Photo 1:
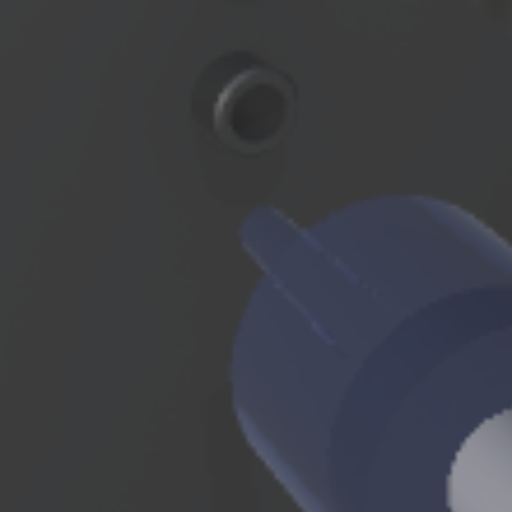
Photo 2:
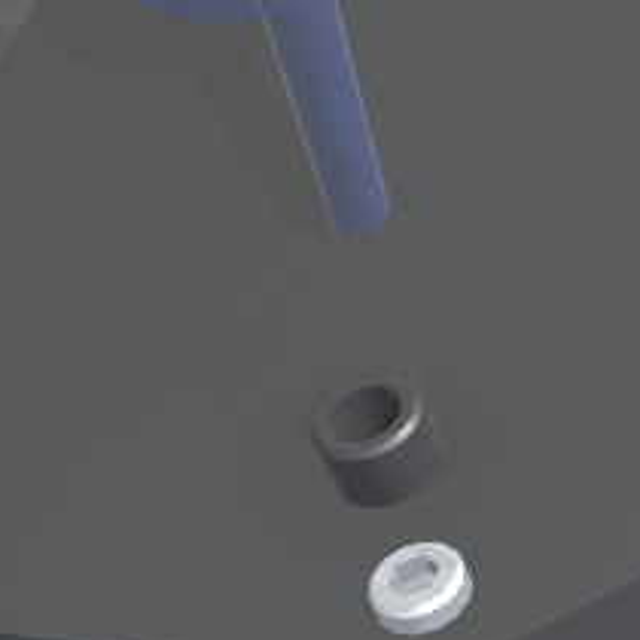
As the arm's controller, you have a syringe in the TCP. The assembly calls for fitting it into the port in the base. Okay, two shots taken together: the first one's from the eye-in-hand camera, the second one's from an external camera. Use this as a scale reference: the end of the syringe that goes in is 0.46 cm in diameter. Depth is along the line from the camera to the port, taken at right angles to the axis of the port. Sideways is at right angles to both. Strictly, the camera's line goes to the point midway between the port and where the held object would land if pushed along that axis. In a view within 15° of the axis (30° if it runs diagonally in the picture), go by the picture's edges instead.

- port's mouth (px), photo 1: [259, 113]
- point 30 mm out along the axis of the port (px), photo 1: [452, 243]
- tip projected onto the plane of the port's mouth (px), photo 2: [416, 337]
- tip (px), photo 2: [360, 214]
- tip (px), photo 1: [263, 230]
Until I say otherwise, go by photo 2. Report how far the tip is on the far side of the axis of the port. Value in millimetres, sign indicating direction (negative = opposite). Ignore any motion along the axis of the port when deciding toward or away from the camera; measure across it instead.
+4.7
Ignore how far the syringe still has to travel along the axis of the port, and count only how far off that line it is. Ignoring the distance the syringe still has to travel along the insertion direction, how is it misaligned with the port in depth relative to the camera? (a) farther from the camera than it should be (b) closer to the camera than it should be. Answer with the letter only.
a
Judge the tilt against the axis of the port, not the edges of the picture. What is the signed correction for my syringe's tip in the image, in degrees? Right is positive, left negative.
7°
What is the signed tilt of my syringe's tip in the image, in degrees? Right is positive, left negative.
-7°
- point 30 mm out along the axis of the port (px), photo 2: [185, 44]
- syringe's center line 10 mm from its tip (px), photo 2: [323, 87]
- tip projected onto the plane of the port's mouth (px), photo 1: [202, 184]
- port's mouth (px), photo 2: [364, 413]
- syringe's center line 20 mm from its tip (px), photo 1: [363, 328]
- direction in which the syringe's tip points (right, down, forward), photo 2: [0.13, 0.61, 0.78]
